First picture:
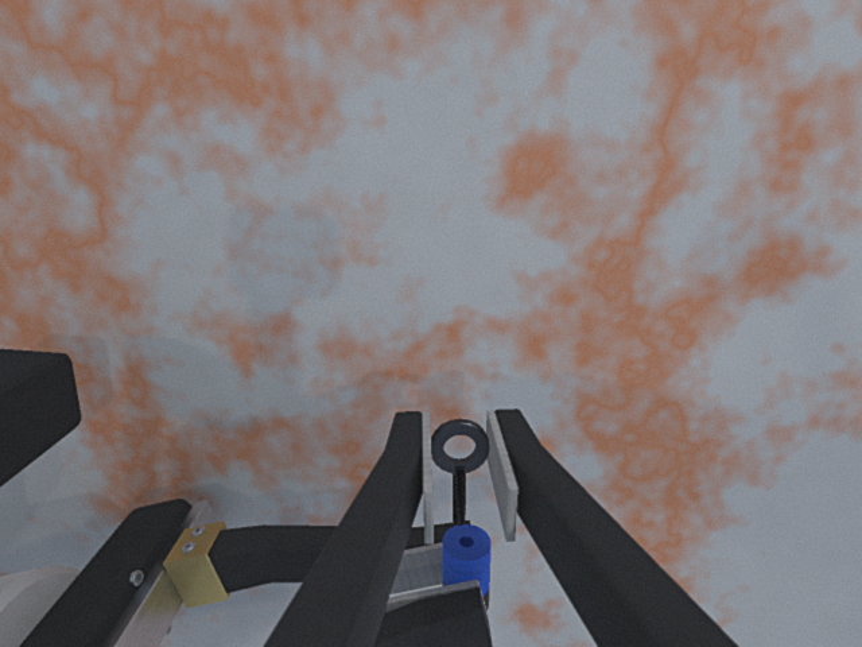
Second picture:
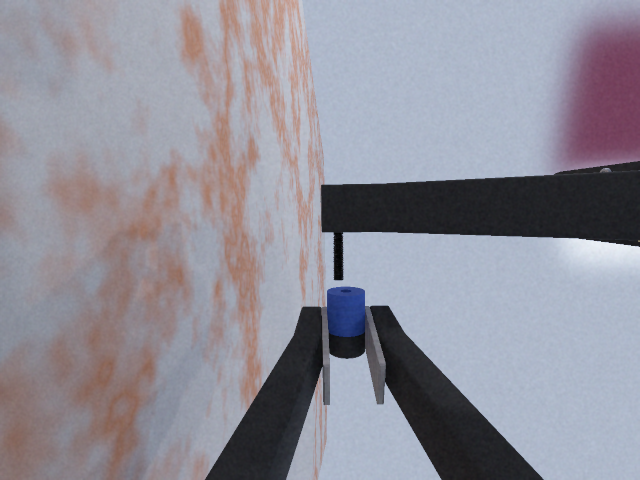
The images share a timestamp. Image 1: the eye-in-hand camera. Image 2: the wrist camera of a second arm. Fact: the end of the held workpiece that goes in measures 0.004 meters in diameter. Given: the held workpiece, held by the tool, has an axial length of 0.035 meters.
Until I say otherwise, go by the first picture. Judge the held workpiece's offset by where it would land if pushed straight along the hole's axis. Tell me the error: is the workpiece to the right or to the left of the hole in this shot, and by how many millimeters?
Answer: To the left, 2.4 millimeters

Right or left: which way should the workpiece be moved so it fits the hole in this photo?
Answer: right

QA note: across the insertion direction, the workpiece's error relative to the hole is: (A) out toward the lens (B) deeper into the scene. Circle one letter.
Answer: B

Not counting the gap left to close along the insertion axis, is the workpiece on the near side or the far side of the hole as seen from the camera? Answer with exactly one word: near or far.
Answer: far

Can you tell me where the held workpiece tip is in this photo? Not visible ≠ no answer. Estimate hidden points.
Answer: (459, 521)

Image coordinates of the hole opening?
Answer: (466, 541)

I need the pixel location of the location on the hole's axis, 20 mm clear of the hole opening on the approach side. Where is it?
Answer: (467, 485)

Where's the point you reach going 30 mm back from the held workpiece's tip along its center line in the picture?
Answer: (459, 435)

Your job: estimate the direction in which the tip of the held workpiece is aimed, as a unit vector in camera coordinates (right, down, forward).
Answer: [0.01, 0.95, 0.32]

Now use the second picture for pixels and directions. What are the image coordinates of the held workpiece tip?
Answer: (338, 279)

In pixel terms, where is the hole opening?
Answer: (345, 291)

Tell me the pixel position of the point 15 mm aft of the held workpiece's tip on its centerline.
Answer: (338, 240)

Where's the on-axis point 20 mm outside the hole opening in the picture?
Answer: (345, 239)

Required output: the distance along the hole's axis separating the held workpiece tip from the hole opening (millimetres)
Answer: 4.9 mm

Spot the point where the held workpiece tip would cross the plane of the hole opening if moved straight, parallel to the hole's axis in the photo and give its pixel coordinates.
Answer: (338, 292)

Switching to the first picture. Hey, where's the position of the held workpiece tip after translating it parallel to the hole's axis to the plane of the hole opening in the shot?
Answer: (459, 534)

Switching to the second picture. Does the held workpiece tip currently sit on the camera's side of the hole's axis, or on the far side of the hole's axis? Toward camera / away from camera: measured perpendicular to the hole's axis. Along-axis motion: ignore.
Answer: Camera's side

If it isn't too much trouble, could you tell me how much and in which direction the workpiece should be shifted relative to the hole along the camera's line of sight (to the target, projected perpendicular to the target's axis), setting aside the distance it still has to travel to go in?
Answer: 2.3 mm away from the camera
